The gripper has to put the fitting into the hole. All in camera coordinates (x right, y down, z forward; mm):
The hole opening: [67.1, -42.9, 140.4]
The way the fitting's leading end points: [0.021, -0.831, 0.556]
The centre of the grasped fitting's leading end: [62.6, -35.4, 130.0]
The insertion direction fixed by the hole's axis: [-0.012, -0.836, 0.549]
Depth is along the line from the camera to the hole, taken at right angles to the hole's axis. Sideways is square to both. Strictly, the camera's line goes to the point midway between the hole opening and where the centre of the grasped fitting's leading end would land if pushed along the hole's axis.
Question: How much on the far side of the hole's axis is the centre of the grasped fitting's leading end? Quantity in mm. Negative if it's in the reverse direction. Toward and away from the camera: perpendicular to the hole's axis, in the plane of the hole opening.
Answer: -6.5
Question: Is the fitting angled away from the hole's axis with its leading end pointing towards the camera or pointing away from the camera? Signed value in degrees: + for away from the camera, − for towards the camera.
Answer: 2
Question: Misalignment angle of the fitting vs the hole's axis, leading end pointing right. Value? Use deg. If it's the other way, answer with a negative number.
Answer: 1
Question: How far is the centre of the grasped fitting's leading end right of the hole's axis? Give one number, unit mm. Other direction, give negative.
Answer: -1.1
